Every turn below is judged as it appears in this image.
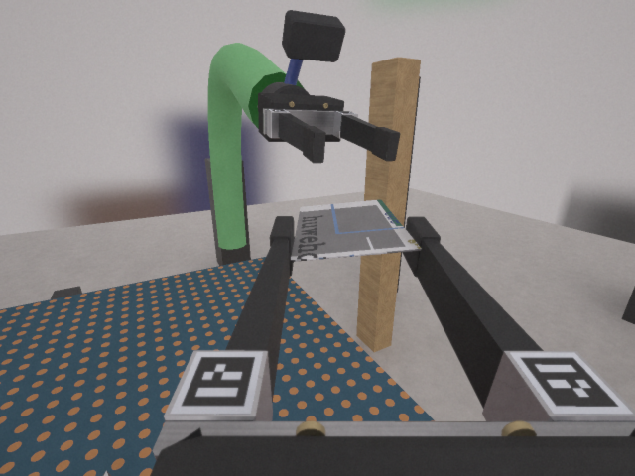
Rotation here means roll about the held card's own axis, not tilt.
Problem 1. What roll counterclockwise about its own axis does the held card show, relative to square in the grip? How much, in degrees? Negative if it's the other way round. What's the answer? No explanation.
6

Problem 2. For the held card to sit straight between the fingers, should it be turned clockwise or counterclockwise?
Clockwise
